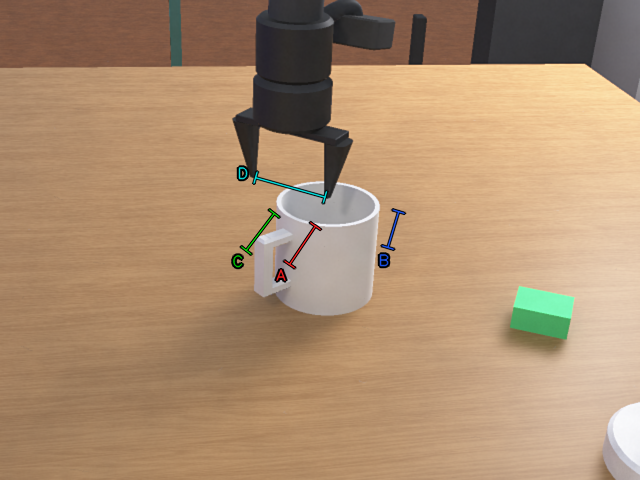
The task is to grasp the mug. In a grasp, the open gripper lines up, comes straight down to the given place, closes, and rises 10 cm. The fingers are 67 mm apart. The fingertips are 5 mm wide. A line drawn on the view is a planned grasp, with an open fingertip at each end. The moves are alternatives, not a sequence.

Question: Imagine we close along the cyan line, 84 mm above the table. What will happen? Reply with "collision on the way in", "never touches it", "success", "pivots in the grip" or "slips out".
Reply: never touches it

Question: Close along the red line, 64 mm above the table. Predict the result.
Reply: It's held firmly, and lifts cleanly.
